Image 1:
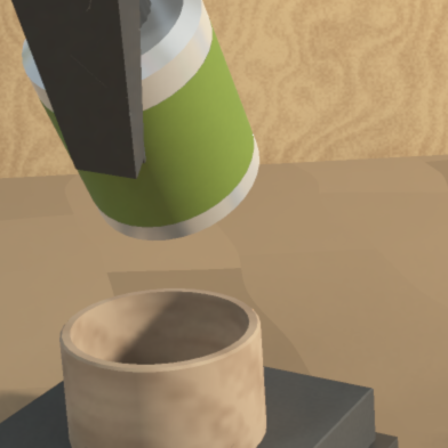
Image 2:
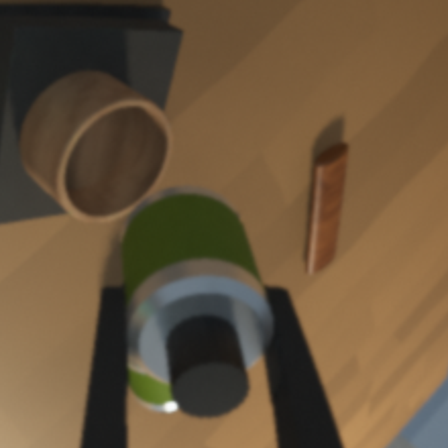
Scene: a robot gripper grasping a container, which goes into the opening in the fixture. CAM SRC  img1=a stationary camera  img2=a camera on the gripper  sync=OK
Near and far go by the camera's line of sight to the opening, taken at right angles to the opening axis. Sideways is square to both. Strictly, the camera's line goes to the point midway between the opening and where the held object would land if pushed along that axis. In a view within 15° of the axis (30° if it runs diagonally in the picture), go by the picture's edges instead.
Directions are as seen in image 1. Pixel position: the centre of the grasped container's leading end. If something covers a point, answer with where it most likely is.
(180, 182)

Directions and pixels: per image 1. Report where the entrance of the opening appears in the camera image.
(159, 325)

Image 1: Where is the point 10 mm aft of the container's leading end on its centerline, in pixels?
(160, 138)

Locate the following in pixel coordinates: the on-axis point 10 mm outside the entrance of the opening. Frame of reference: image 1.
(154, 267)

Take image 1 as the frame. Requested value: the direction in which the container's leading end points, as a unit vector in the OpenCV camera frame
[0.32, 0.70, 0.65]

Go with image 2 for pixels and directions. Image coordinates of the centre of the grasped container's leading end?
(181, 234)

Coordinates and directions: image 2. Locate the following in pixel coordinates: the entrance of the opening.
(118, 163)

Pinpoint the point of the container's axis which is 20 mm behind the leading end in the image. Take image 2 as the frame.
(192, 292)

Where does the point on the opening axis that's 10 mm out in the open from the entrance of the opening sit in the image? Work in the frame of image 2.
(143, 183)

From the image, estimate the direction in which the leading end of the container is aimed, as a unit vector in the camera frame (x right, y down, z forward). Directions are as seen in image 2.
[0.01, -0.65, 0.76]

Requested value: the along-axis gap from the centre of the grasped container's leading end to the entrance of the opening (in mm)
24.3 mm

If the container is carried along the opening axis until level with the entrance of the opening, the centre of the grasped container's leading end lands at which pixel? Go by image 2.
(118, 181)

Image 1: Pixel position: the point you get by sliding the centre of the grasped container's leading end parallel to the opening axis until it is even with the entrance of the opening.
(190, 327)

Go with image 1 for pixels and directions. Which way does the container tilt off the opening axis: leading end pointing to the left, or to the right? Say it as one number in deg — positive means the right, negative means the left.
+15

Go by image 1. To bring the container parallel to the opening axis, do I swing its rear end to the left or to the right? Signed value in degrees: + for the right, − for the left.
+15

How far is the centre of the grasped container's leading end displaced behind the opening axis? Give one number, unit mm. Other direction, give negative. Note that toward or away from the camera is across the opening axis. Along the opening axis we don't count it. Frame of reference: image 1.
-1.7

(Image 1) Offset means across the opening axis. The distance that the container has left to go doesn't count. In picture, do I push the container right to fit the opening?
No

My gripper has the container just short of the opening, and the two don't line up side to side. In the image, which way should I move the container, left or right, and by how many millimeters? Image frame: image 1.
Left, 5.0 mm

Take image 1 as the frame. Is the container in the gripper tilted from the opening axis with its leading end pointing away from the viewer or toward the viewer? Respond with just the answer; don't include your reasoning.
Away

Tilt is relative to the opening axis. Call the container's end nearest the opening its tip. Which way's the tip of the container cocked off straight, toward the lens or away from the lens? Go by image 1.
Away

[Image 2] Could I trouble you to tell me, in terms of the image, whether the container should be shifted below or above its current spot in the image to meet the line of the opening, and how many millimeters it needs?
Above, 3.3 mm

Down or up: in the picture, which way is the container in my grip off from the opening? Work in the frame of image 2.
down
